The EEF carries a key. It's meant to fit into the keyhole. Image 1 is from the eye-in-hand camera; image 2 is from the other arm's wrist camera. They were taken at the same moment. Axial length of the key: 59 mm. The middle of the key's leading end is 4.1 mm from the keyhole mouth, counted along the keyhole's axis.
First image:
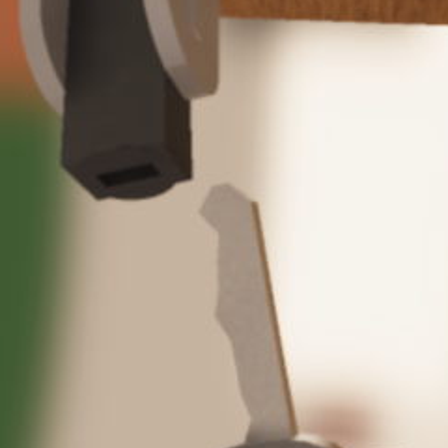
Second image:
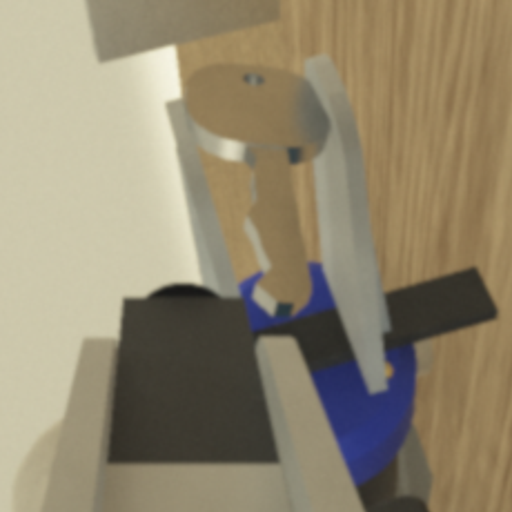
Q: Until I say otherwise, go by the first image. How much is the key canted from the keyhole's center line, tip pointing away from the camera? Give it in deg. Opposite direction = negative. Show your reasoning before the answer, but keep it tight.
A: If it were straight, the key would be seen about 59° from end-on
It's seen about 79° from end-on
Its back end leans 79 - 59 = 20° farther from the camera, so its tip points closer to the camera
Final answer: -20
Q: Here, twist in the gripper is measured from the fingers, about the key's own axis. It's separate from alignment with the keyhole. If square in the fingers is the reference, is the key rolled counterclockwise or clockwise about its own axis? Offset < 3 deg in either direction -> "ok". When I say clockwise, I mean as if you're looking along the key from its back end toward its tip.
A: counterclockwise
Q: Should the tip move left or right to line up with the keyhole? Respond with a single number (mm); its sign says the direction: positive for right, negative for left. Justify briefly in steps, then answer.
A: Tip at (223, 185), keyhole at (128, 175)
Gap along the axis ≈ 4.1 mm
Pushed straight in, it lands at (222, 159)
Its miss has a component of 93.9 px right
Scale that way ≈ 7.35 px/mm
Offset = 93.9 / 7.35 = 12.8 mm
Final answer: -12.8
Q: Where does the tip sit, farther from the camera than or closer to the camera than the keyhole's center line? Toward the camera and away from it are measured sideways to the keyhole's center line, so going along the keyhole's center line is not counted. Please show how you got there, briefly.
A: The first image: tip at (223, 185), keyhole at (128, 175)
The second image: tip at (283, 309), keyhole at (183, 332)
Let g be the gap along the axis, d the offset away from the first image's camera, and s the offset to the right in the first image
s ≈ 12.8 mm
In the first image it looks 1.0 mm out along the axis: 0.85 g + 0.53 d - 0.04 s = 1.0
In the second image it looks 2.3 mm out along the axis: 0.45 g + 0.84 d + 0.29 s = 2.3
Solving: g = 4.2 mm, d = -4.0 mm
Final answer: closer
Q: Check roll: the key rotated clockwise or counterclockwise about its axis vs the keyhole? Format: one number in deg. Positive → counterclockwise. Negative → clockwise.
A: 6
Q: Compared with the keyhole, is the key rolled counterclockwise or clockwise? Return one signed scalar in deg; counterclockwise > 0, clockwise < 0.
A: 6
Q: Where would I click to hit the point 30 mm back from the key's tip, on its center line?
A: (262, 409)
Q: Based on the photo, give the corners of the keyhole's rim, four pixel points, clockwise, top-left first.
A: (95, 175), (151, 162), (161, 174), (106, 187)
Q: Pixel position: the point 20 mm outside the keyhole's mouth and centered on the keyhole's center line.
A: (127, 309)
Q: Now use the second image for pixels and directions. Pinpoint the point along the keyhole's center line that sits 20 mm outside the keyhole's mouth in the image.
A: (179, 270)
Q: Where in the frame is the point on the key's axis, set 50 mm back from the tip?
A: (253, 99)
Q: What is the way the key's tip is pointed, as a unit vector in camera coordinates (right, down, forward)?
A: [-0.01, 0.58, -0.82]
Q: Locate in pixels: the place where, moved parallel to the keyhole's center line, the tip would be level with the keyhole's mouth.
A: (288, 324)
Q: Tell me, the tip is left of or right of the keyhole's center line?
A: right
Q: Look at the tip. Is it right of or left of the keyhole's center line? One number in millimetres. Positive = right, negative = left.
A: 13.3
